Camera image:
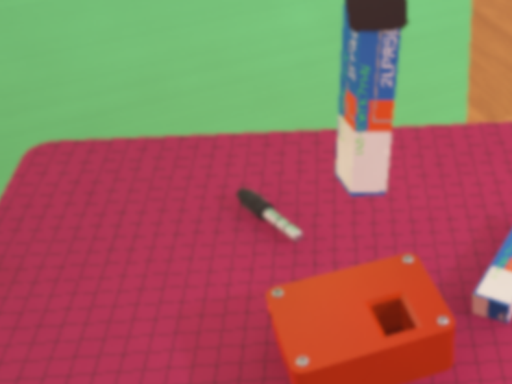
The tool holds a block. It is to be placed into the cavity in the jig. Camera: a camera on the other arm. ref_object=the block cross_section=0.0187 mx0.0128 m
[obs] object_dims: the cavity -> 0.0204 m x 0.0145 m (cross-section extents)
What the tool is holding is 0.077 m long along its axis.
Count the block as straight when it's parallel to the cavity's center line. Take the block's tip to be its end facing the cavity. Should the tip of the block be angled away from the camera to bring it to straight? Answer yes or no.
yes
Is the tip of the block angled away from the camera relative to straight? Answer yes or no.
no
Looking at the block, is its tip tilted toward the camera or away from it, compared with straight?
toward
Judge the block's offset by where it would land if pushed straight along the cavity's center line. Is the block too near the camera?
Yes
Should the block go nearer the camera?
No
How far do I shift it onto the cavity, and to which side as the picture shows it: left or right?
9.2 mm to the right
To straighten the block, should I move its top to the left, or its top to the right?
Top to the left
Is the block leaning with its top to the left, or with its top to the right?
Top to the right
